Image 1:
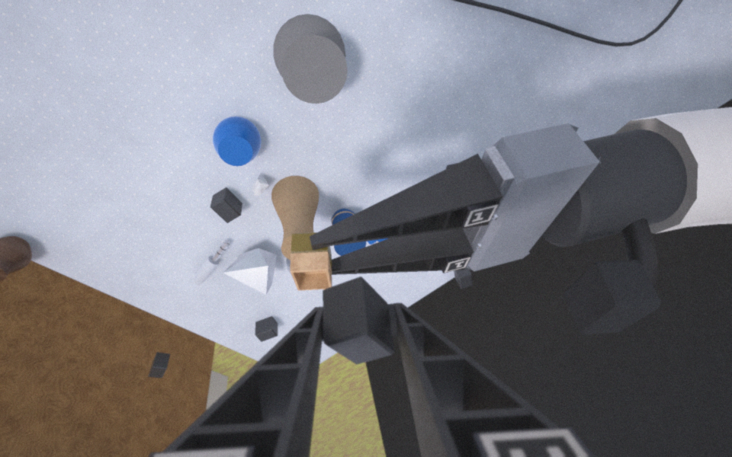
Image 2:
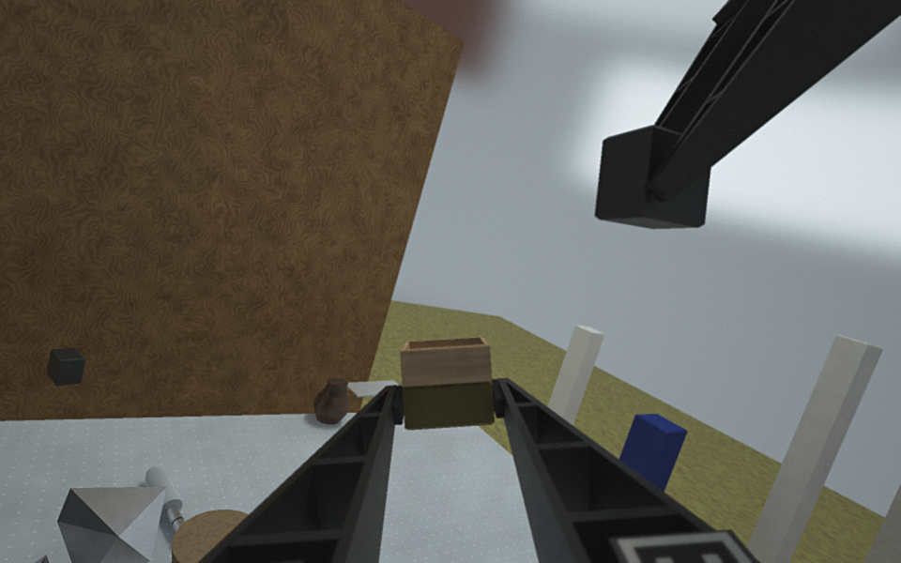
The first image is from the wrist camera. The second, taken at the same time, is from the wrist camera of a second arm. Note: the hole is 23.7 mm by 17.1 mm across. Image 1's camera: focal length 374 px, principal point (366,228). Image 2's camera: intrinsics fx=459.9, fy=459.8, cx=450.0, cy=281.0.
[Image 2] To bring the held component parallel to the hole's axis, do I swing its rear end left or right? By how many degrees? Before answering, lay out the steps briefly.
Leading end at (648,223)
20 mm back along its center line: (656,148)
If it were straight, that would be at (643,148)
The difference has a component of 12.7 px right
At about 4.02 px/mm, that's 12.7 / 4.02 = 3.2 mm
Its rear end leans asin(3.2 / 20) = 9° that way, so its leading end points left
Answer: Left, 9°

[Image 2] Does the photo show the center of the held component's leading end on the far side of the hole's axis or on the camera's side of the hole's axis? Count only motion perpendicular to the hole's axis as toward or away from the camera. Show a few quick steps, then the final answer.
Image 2: leading end at (648,223), hole at (444,343)
Image 1: leading end at (356,294), hole at (312,280)
Let g be the gap along the axis, d the offset away from image 2's camera, and s the offset to the right in image 2
s ≈ 59.8 mm
In image 2 it looks 28.1 mm out along the axis: 0.99 g + 0.13 d - 0.03 s = 28.1
In image 1 it looks 16.8 mm across the axis (right is positive): -1.0 d + 0.08 s = 16.8
Solving: g = 31.8 mm, d = -12.0 mm
Answer: Camera's side

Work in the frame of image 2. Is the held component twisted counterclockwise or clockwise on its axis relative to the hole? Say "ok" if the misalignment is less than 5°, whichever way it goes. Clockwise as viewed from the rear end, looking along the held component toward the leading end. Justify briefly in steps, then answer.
Across its leading end, its midline runs from (627,224) to (671,222)
Matched to the hole, that would run from (636,226) to (661,221)
So it's rolled about 25° counterclockwise
Answer: Counterclockwise

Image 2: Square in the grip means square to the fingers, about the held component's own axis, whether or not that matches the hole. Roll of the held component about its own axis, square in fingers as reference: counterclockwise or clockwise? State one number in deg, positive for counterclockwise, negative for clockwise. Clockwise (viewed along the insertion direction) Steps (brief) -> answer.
Across its leading end, its midline runs from (627,224) to (671,222)
Square in the fingers, that would run from (637,226) to (661,221)
So it's rolled about 26° counterclockwise
Answer: 26
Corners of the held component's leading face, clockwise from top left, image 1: (326,288), (360,276), (383,300), (352,310)
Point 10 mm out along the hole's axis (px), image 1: (311,298)
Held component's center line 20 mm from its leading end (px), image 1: (360,344)
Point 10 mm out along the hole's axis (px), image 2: (442,311)
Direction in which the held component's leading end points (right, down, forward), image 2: [-0.10, 0.99, 0.04]
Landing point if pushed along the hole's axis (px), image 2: (655,342)
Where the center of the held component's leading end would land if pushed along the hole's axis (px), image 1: (352,225)
